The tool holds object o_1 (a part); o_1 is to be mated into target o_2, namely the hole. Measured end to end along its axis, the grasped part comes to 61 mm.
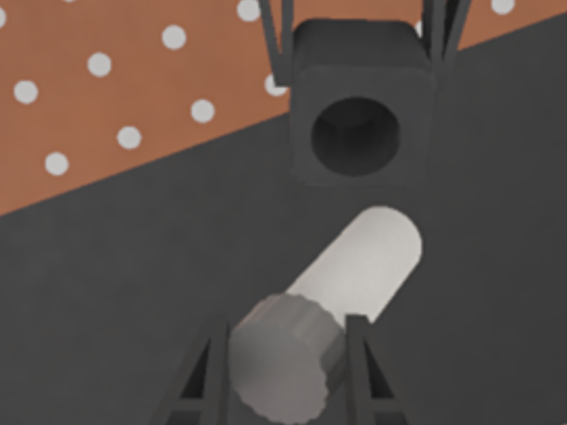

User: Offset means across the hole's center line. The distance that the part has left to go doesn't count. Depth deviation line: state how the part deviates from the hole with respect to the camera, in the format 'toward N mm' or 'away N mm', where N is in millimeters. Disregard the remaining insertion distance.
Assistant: away 27.4 mm
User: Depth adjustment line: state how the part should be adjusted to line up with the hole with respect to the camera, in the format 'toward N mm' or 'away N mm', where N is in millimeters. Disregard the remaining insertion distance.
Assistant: toward 27.4 mm
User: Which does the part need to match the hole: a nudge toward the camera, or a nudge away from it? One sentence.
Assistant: It needs a nudge toward the camera.
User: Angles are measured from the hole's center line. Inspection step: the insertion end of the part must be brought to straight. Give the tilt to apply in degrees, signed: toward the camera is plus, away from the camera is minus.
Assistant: 11°
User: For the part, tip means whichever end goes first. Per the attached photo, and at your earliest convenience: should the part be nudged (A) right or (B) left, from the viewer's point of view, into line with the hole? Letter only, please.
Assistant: B
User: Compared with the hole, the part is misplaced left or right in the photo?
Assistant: Right
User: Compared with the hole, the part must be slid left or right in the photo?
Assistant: Left
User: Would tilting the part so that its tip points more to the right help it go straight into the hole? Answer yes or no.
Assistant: no
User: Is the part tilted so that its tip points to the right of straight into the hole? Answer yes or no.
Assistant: yes
